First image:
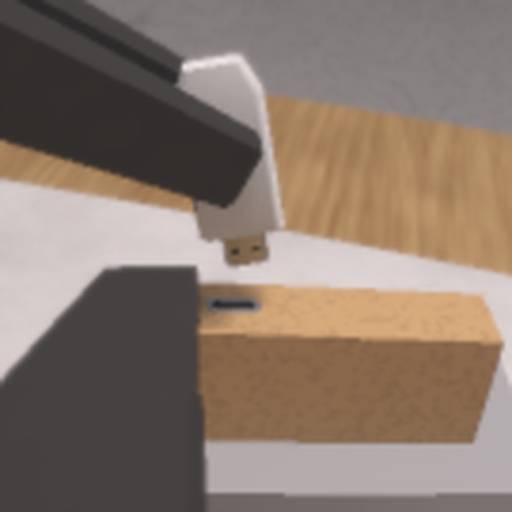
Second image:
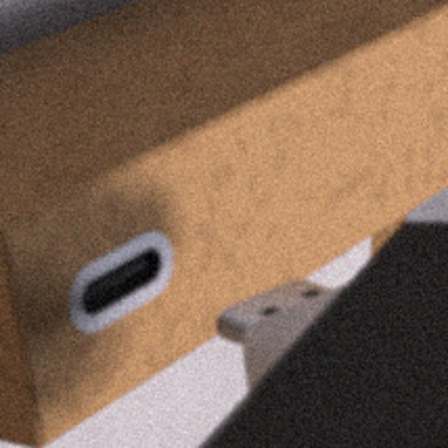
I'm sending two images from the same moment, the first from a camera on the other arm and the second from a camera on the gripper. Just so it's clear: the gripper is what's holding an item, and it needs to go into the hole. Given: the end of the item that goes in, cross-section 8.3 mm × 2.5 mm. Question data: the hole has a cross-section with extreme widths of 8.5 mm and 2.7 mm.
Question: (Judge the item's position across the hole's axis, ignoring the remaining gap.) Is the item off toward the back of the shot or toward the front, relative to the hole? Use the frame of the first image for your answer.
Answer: Toward the front

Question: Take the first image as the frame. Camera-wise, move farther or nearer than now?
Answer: Farther

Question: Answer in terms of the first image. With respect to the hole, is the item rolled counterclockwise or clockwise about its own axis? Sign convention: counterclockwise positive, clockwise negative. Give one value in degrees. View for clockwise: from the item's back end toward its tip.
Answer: -1.1

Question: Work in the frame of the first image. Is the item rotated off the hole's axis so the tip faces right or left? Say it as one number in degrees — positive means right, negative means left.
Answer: 13.9

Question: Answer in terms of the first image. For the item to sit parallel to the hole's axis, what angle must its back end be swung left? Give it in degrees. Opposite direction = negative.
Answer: -13.9

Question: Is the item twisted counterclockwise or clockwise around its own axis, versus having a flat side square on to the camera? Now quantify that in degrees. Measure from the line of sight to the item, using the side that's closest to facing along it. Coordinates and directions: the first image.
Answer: Unclear from this view: probably between 34.0 deg clockwise and 2.0 deg counterclockwise. A closer look or another angle would help.
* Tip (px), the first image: (248, 262)
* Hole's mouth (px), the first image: (233, 305)
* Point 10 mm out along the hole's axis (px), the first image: (237, 260)
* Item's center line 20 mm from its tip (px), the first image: (229, 164)
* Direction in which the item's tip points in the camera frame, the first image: [0.14, 0.81, 0.57]
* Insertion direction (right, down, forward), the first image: [-0.11, 0.81, 0.57]
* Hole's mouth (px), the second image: (122, 281)
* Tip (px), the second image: (261, 307)
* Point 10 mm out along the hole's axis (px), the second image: (237, 303)
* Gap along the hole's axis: 10.5 mm
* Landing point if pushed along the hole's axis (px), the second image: (142, 284)
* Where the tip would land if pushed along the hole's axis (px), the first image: (243, 308)

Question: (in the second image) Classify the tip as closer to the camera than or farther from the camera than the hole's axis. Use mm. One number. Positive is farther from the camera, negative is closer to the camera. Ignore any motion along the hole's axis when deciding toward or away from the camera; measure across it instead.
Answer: 2.2

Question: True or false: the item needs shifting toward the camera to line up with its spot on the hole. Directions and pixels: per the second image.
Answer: True
